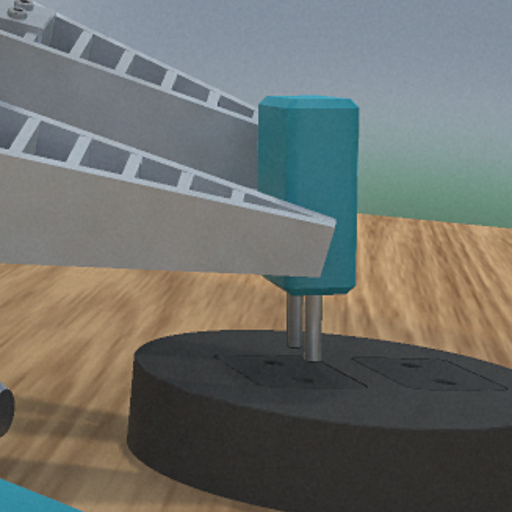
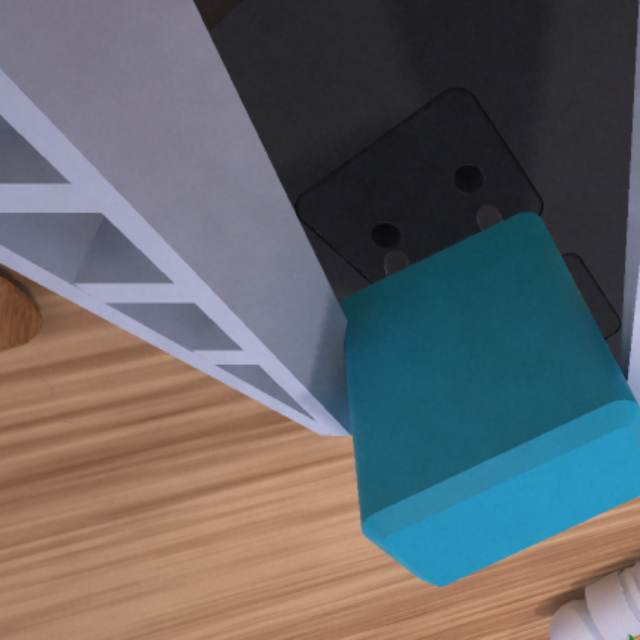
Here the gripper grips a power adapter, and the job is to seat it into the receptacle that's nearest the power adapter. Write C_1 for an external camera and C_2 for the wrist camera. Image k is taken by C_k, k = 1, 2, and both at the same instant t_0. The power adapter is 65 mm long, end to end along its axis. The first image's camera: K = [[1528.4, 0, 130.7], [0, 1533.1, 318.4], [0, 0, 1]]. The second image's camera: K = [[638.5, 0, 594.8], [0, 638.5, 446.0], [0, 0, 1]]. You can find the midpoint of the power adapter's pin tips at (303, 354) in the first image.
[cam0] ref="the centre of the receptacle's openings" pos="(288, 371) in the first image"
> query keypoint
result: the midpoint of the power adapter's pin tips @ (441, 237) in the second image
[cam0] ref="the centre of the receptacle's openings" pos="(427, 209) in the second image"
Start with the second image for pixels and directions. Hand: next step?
Tilt the power adapter's rear end 5 degrees away from the camera, pivoting on its leading end. Twist it 9 degrees counterclockwise, as seen from its rear end. Shift the power adapter 1.0 mm left and 3.3 mm towards the camera. Then guide it straight in.
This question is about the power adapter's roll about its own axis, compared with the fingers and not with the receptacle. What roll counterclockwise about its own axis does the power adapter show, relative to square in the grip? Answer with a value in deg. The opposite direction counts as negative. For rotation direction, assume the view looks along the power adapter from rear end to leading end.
18
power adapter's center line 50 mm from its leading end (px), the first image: (306, 159)
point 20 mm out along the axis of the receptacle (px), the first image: (296, 294)
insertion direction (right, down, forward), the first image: [-0.08, 0.98, 0.18]
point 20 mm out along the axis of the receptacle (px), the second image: (447, 276)
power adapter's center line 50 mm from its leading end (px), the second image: (498, 424)
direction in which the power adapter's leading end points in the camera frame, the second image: [-0.31, -0.71, 0.63]
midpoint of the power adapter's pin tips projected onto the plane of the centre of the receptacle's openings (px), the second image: (437, 223)
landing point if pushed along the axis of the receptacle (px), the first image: (301, 371)
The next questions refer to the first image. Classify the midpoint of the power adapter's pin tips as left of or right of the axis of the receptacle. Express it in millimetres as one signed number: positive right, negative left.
3.3
